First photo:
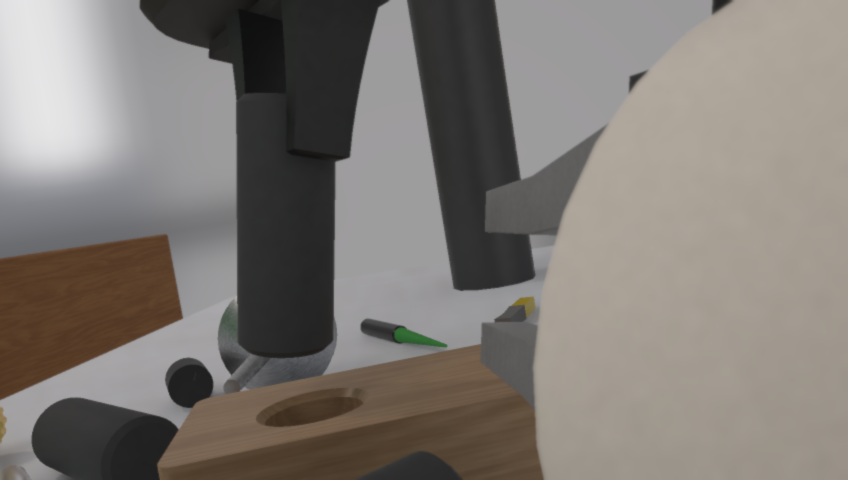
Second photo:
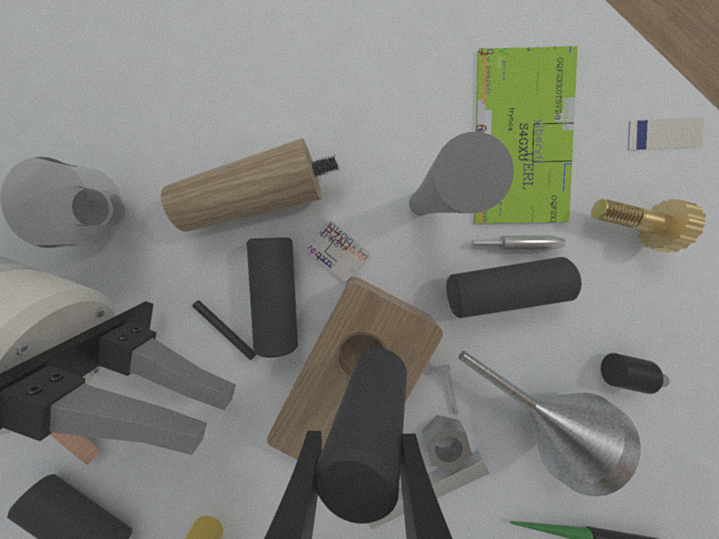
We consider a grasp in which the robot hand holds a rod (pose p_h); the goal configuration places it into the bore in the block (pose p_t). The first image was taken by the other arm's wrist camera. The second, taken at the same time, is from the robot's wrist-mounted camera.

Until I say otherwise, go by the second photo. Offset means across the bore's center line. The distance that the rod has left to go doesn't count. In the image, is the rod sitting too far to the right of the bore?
Yes
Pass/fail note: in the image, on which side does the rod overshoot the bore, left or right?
Right
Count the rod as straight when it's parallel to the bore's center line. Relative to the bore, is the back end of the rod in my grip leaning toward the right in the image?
No
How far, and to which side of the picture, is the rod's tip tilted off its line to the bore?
9.9° to the right
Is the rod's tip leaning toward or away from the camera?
It's leaning toward the camera.
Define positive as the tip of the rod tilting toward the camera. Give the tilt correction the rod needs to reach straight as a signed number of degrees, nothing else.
-6.1
